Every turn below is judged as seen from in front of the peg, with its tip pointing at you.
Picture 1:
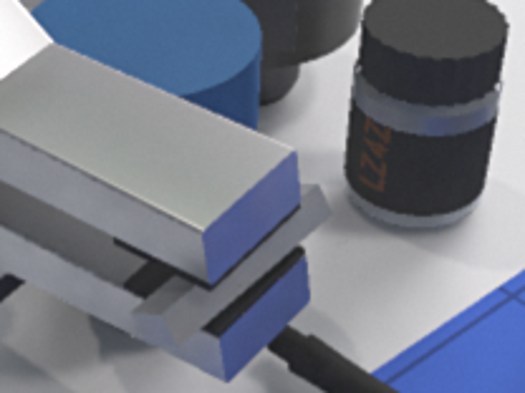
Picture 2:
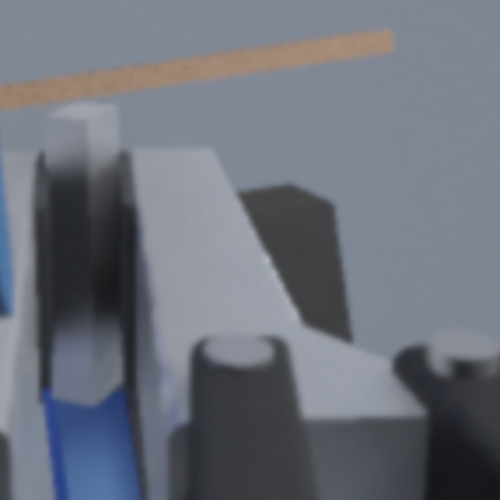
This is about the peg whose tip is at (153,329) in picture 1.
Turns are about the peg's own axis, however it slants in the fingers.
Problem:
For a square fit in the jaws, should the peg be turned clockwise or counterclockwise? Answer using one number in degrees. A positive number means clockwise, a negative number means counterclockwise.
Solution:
28
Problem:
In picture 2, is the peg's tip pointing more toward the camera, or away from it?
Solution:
away
